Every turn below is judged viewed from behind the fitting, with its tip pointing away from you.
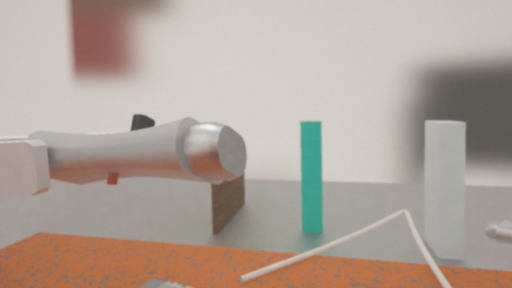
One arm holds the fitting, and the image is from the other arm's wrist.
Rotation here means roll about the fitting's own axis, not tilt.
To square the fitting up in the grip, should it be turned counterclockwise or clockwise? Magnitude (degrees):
21.8° clockwise
